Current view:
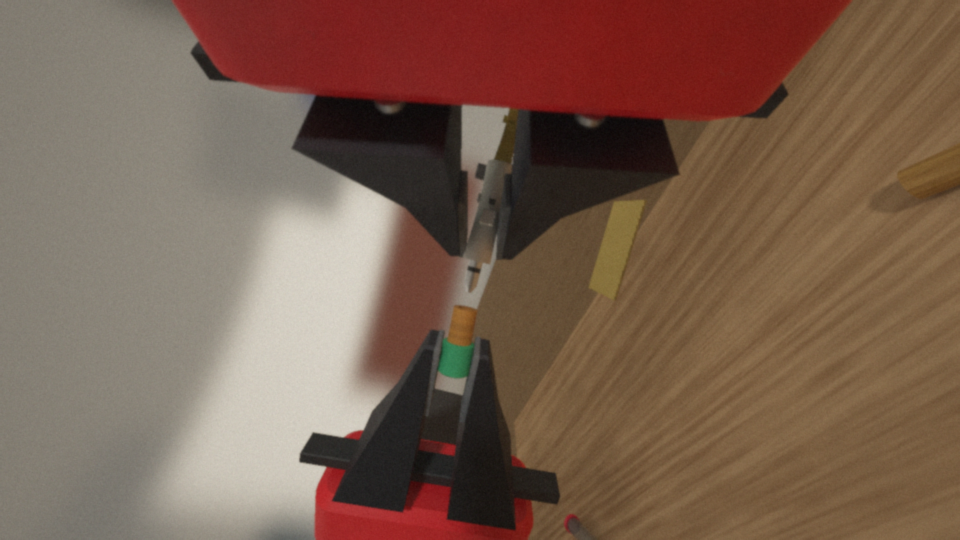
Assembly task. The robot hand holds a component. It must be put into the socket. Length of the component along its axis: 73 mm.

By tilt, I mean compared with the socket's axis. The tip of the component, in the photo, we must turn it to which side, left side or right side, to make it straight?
right
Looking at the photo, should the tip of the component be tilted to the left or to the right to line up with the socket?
To the right.
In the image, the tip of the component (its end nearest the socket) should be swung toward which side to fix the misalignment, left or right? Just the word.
right
